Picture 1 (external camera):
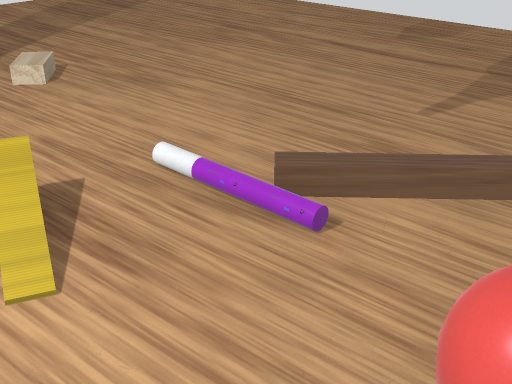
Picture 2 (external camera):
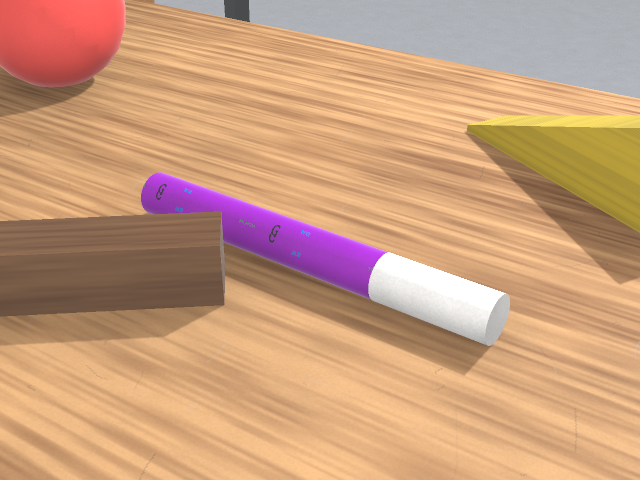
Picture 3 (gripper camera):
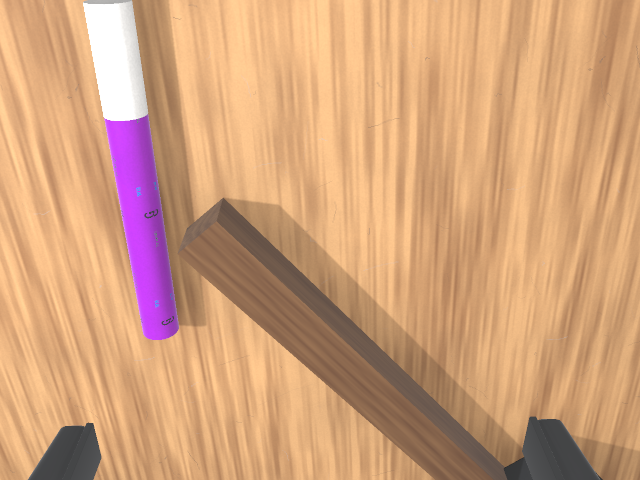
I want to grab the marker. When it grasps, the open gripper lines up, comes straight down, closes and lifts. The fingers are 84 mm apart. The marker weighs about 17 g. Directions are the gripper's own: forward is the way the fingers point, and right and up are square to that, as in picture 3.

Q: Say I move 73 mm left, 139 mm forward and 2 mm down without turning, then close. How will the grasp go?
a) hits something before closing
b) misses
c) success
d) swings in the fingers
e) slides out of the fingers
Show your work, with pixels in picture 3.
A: Open fingertips: [16, 175] and [230, 174]
Their height above the table: 8 mm
Way in: clear.
The fingers overlap it by 8 mm from their tips.
Width at the pads: 15 mm
Once gripped, the pads press on it about 5° from head-on.
Weight: about 17 g
Center of mass: [137, 186], 6 mm horizontally from the middle of where it's gripped
The pads can hold that.
Answer: c
